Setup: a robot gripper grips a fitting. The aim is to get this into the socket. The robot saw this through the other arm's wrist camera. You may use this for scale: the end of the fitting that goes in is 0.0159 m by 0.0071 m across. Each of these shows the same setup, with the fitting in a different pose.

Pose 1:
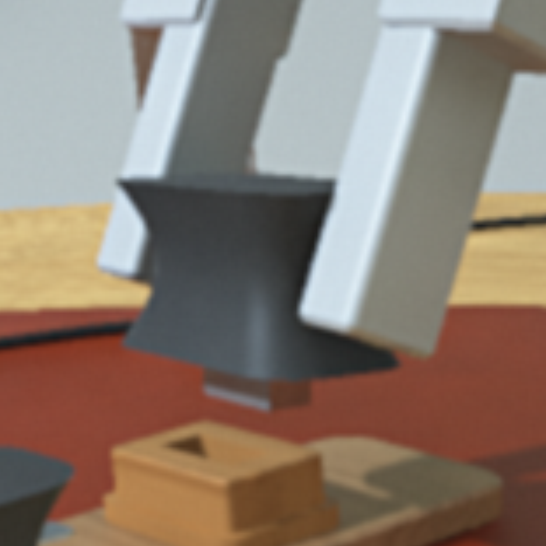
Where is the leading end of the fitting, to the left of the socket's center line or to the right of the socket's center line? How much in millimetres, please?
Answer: 6.5 mm right

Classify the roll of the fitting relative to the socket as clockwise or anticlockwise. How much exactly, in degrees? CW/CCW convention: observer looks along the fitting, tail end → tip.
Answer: 4.8° clockwise

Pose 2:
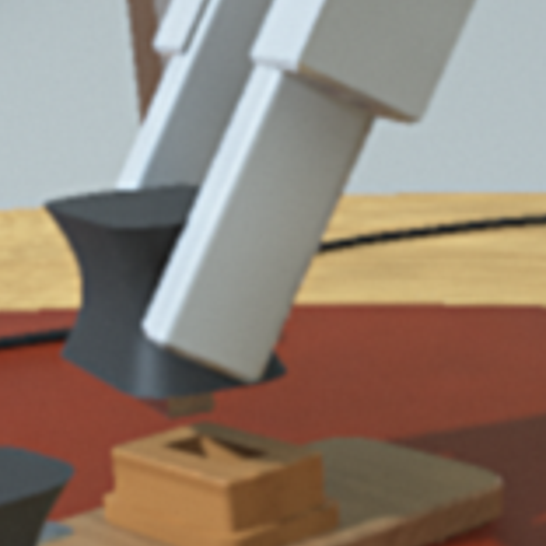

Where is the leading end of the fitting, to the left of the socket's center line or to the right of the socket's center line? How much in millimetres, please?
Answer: 5.6 mm left

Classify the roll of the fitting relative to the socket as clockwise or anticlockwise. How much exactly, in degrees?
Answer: 16.7° clockwise

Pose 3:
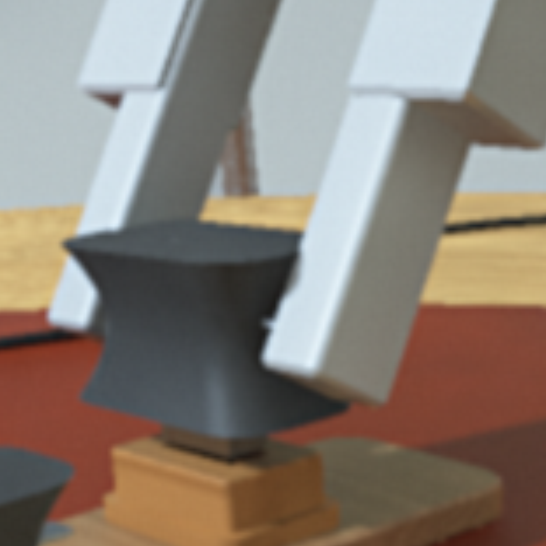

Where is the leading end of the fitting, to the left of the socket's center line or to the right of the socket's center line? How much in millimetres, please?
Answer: 0.0 mm

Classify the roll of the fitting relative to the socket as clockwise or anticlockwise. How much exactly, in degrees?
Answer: 0.0°

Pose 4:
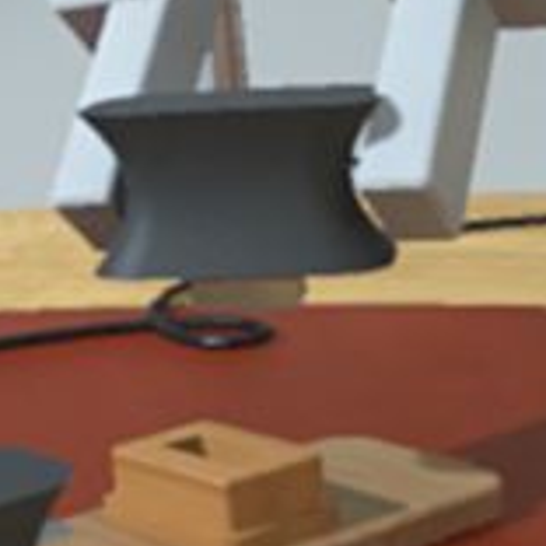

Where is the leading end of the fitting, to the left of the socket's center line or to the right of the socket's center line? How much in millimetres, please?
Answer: 6.9 mm right

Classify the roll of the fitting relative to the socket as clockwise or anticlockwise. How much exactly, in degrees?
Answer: 40.0° anticlockwise

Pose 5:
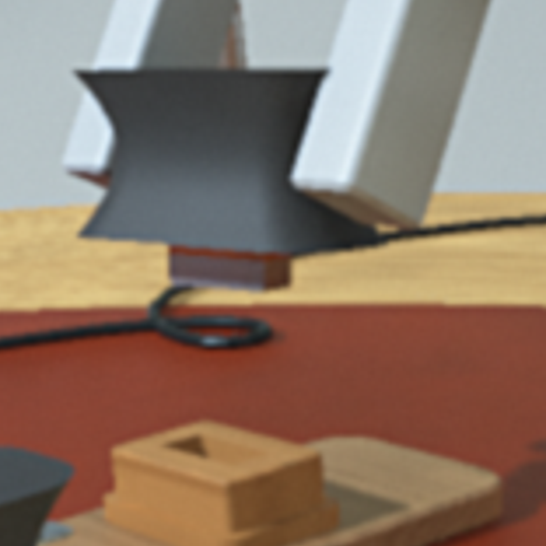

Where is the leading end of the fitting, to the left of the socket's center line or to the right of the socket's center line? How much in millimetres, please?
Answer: 4.2 mm right

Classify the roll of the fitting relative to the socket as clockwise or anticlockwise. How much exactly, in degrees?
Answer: 15.3° anticlockwise

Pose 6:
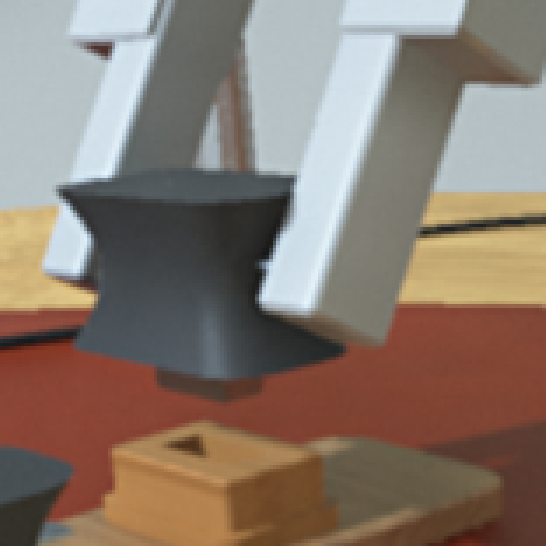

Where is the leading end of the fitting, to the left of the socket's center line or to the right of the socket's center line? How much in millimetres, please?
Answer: 0.0 mm

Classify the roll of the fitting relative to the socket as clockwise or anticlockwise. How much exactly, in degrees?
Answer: 0.0°

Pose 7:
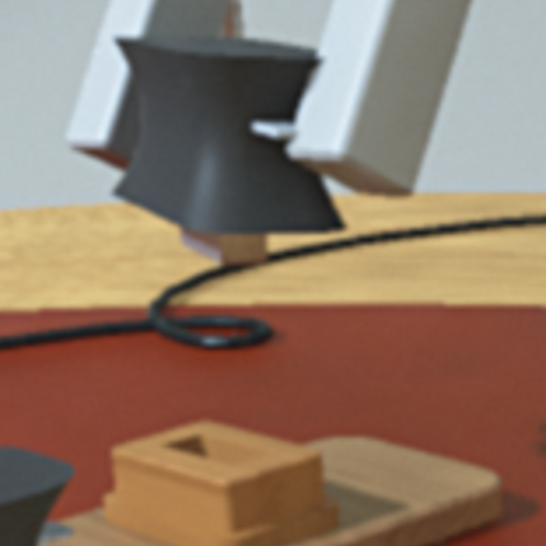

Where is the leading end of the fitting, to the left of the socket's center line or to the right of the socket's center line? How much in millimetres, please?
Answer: 3.6 mm right

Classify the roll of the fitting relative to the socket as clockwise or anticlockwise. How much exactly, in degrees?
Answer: 18.5° clockwise
